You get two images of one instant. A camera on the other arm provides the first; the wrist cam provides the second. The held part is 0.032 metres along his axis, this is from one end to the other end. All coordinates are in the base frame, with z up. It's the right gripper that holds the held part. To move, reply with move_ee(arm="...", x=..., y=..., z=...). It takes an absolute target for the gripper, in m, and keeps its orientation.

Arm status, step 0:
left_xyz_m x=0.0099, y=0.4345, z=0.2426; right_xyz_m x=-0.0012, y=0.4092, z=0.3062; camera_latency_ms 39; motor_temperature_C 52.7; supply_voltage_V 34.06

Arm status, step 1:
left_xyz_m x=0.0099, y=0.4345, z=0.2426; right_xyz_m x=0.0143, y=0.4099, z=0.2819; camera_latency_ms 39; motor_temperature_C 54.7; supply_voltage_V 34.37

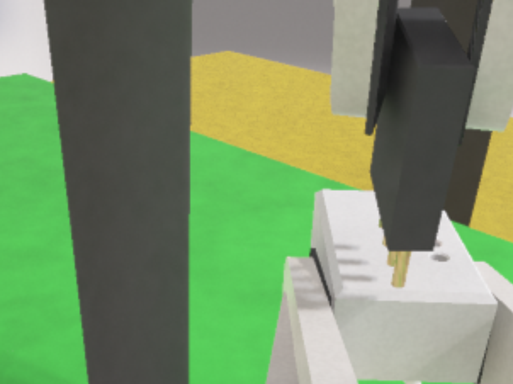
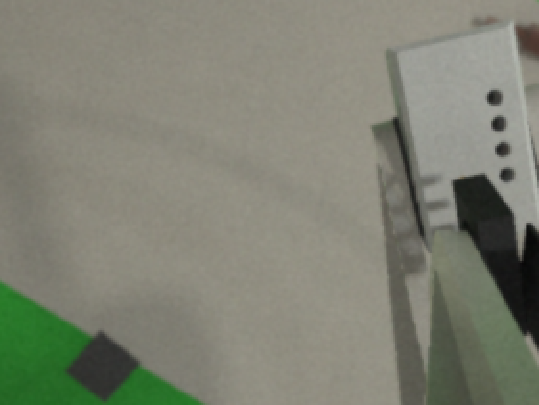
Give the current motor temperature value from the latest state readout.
54.7 C
